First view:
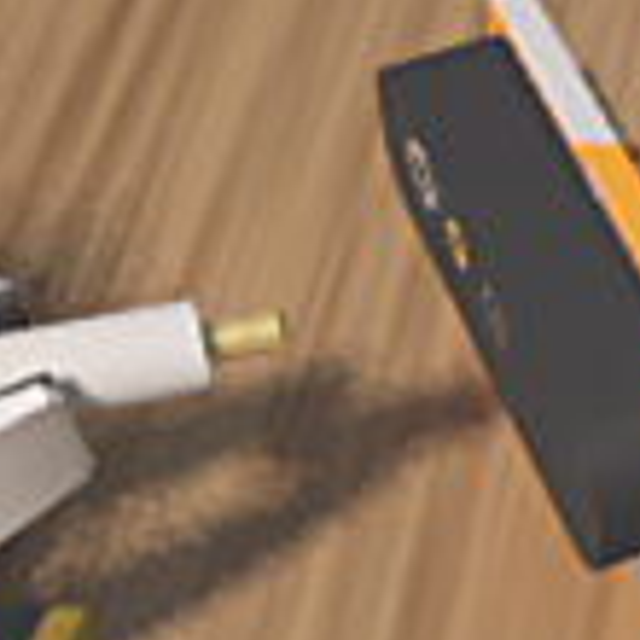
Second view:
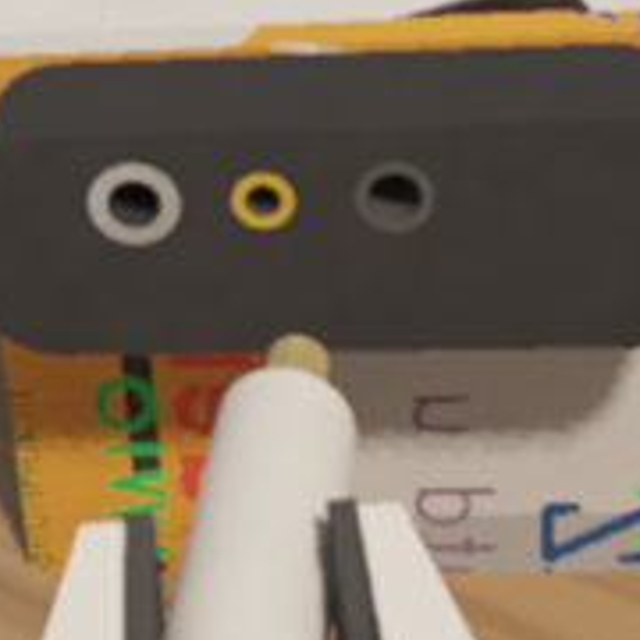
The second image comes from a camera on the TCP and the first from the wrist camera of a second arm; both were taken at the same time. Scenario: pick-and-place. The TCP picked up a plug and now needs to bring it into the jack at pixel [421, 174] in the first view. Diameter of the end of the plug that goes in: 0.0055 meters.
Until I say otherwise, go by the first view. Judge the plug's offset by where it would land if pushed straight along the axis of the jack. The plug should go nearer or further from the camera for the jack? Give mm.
Further, 10.0 mm.
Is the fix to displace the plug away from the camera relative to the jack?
Yes
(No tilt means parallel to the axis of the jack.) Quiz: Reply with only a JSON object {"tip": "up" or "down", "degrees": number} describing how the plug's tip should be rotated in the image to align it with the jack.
{"tip": "up", "degrees": 7}
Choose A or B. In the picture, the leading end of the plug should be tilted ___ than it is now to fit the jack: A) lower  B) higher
B
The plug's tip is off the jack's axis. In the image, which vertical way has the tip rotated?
Down
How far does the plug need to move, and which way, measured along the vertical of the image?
13.7 mm toward the top
